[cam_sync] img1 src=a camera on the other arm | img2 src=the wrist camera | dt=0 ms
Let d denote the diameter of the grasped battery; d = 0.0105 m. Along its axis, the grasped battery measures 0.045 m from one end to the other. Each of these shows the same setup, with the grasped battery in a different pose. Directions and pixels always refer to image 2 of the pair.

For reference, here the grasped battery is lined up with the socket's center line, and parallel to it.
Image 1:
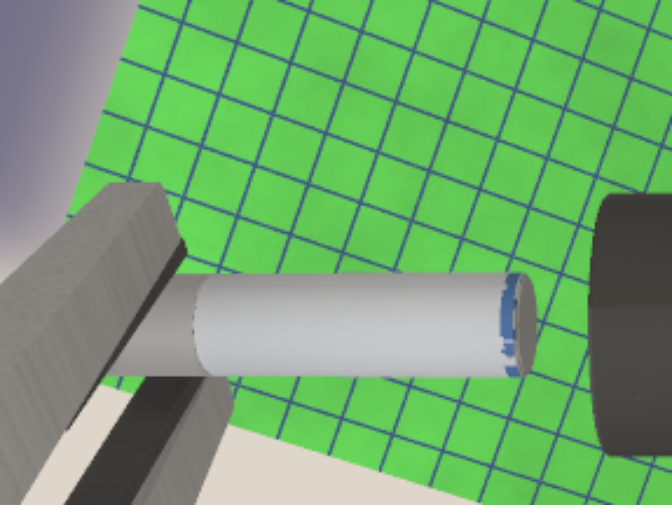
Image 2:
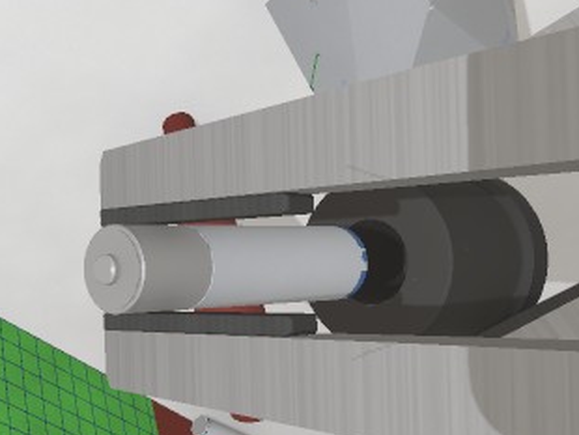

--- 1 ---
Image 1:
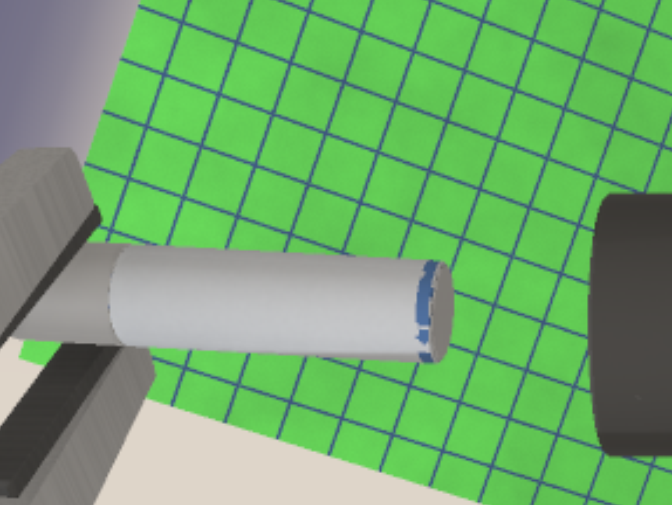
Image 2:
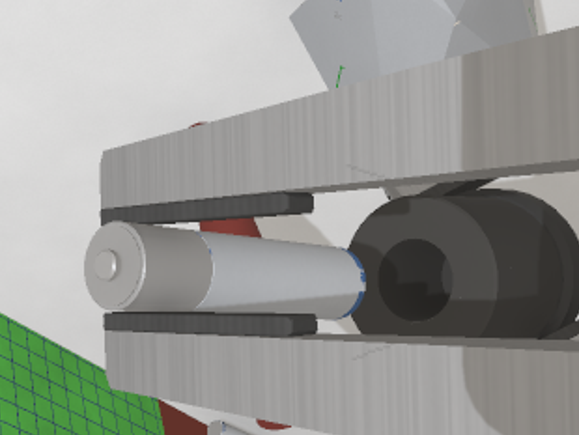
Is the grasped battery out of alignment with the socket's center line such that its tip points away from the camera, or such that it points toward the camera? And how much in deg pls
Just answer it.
1 degree away
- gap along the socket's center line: 1.71 cm

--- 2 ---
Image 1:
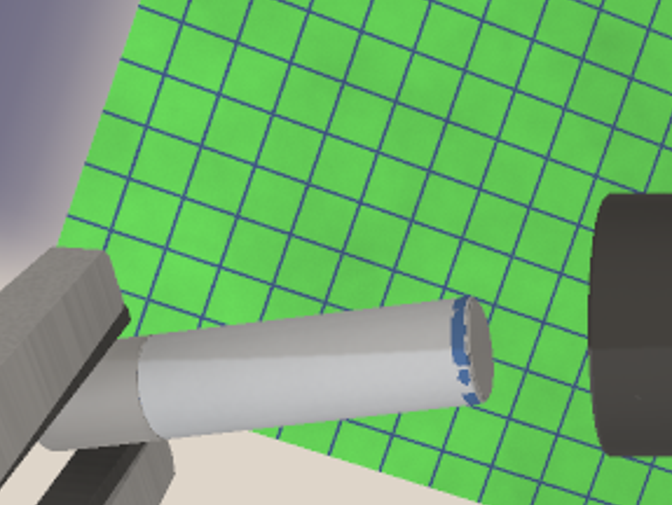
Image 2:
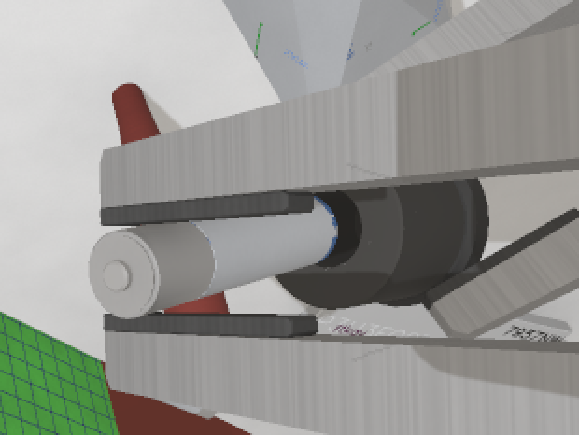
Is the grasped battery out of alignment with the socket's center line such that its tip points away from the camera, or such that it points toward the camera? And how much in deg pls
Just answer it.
5 degrees away
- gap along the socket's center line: 1.19 cm

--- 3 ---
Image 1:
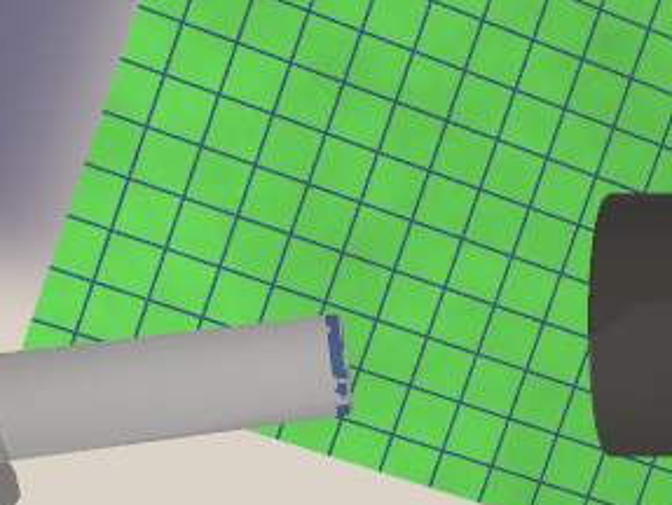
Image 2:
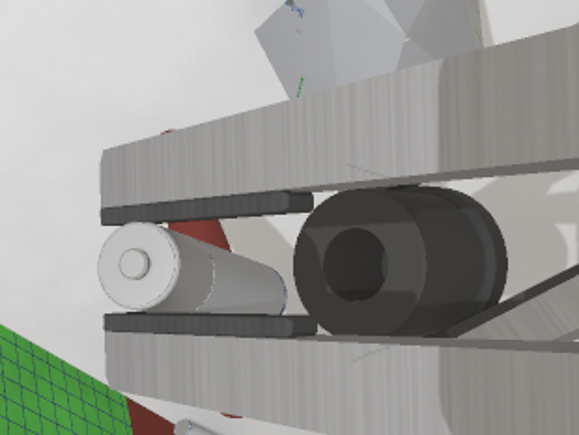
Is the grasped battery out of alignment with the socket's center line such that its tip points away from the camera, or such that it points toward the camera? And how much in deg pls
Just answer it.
20 degrees away
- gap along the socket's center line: 2.75 cm

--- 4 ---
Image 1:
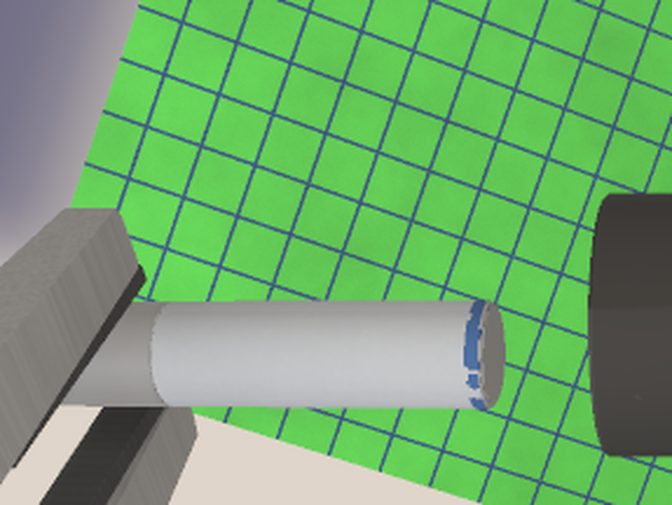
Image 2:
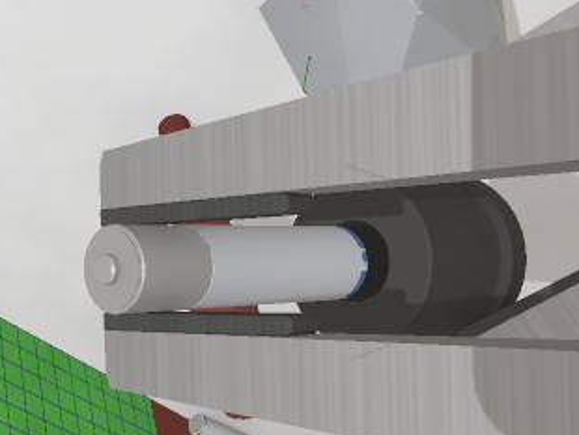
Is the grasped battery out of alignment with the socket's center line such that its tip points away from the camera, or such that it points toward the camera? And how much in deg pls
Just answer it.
0 degrees
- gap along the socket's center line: 1.06 cm

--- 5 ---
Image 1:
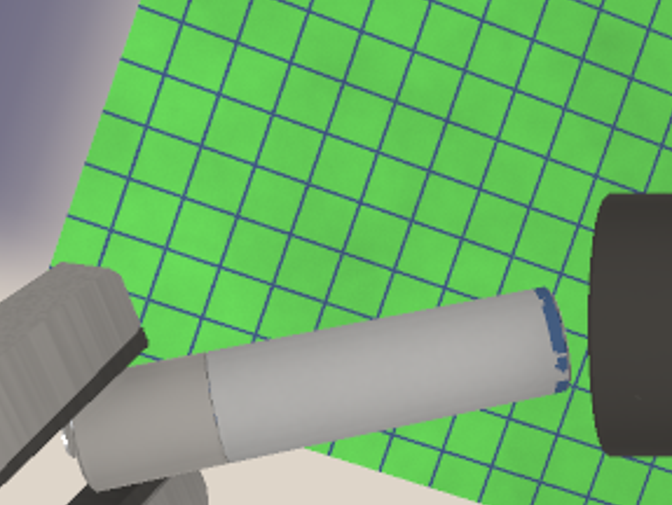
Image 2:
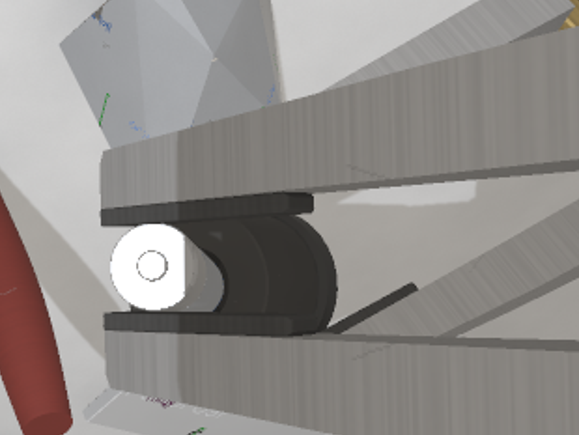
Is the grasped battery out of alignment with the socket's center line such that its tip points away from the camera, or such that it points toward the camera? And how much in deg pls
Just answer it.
23 degrees away
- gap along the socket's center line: 0.47 cm
